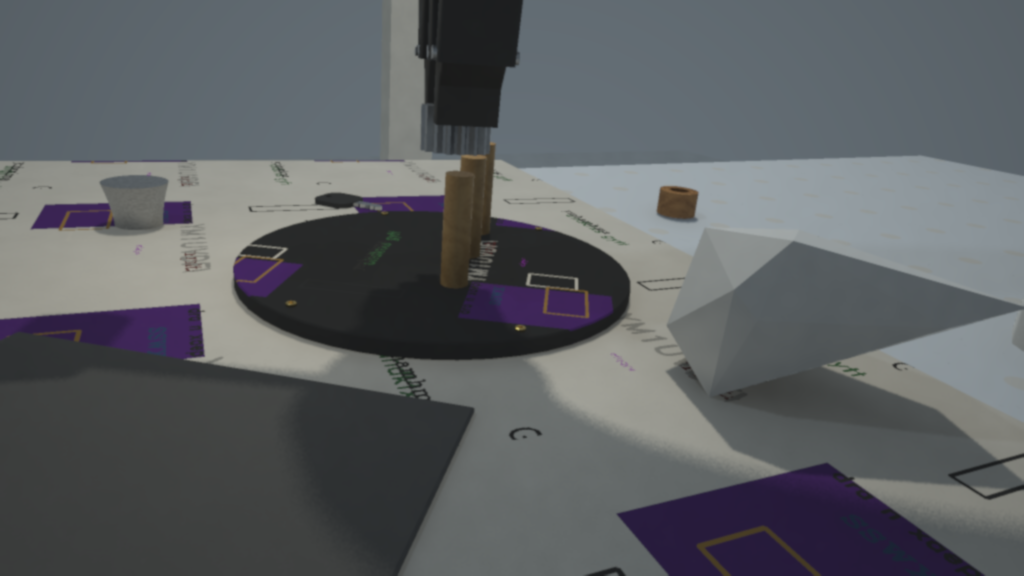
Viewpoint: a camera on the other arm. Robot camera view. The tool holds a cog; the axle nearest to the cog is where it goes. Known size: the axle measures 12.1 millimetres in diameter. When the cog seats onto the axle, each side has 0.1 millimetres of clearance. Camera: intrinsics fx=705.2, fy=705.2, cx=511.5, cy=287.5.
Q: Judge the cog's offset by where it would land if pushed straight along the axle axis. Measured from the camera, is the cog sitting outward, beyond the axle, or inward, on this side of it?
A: Inward
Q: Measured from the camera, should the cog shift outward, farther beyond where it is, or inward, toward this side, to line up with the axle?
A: Outward
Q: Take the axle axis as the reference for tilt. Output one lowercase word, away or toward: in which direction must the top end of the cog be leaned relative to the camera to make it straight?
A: toward
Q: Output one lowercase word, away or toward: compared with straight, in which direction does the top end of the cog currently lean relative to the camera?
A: away
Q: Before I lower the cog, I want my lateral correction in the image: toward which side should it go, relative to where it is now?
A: The right.
